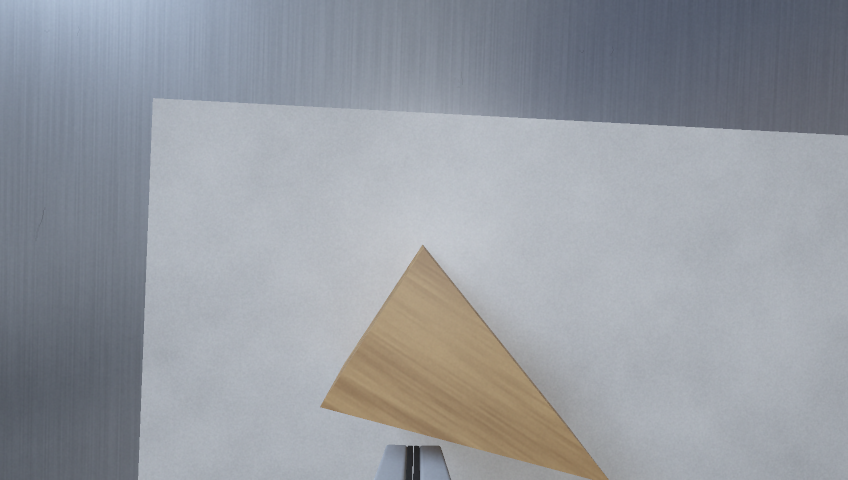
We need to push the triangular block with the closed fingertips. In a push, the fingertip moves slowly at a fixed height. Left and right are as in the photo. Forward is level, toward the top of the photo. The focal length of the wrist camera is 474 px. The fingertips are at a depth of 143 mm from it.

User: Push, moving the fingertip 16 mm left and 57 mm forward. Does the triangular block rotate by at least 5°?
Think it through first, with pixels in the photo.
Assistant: The push goes from (412, 477) to (359, 289).
In the photo, it goes mostly up.
The center of mass is at (448, 360).
The push's line passes left of the center of mass.
Pushing up, left of the center of mass, turns it clockwise.
Answer: Yes
